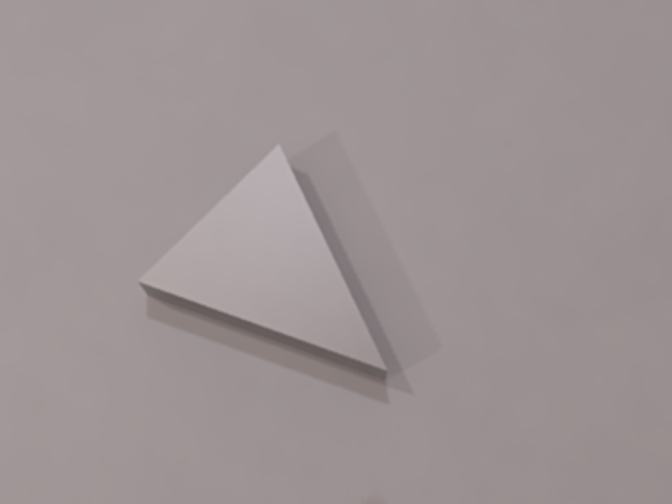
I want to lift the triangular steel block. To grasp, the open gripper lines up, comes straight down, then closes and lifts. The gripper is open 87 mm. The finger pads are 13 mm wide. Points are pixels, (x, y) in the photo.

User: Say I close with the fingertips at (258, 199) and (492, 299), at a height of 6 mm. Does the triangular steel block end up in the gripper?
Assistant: No
